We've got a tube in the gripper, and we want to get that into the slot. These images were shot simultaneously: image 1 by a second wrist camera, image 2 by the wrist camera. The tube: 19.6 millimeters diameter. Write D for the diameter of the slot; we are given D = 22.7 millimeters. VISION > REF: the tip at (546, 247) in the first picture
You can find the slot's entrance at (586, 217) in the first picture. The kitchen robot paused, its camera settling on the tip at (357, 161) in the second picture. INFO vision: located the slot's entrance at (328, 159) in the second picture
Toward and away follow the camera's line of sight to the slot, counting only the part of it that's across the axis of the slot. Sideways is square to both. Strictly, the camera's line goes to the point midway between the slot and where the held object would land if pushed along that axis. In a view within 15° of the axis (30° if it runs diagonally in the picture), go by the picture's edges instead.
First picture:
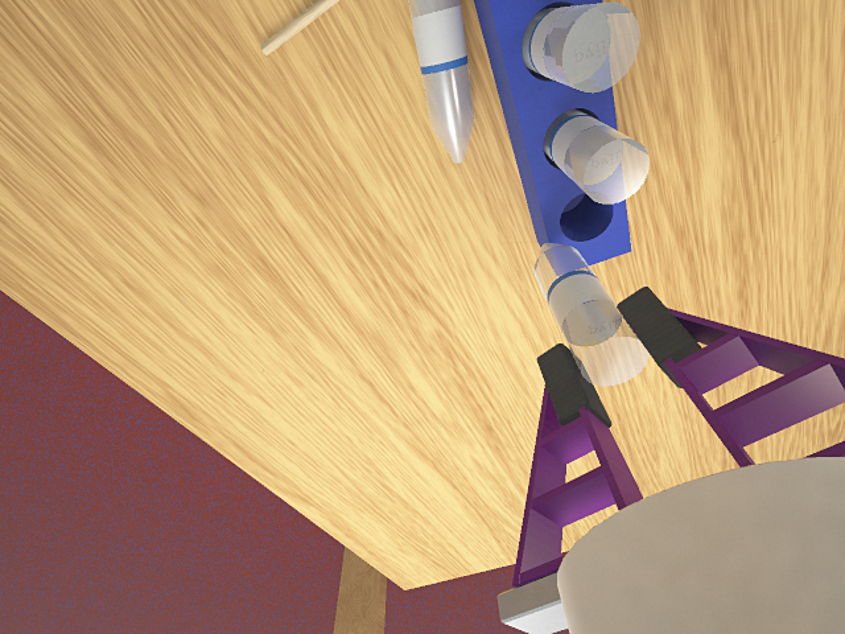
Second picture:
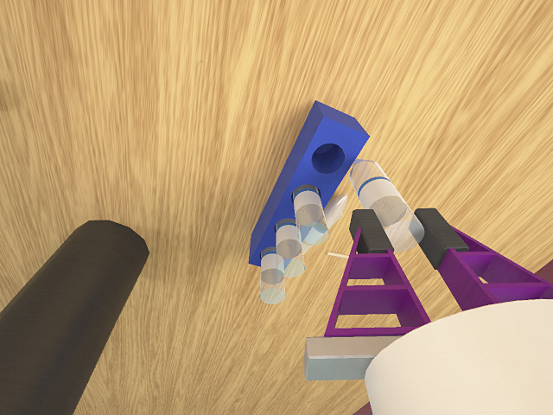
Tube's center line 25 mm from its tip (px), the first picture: (563, 275)
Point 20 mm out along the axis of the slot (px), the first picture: (603, 237)
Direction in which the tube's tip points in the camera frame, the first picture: [-0.01, -0.58, 0.81]
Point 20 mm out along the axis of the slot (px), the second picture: (333, 173)
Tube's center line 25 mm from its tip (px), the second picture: (368, 180)
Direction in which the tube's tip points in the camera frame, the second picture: [-0.01, -0.58, 0.81]
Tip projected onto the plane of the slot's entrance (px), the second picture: (357, 160)
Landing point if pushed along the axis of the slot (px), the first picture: (545, 245)
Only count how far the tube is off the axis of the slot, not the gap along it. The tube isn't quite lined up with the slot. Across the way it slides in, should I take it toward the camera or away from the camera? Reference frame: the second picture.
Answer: toward
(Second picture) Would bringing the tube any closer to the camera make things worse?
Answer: No
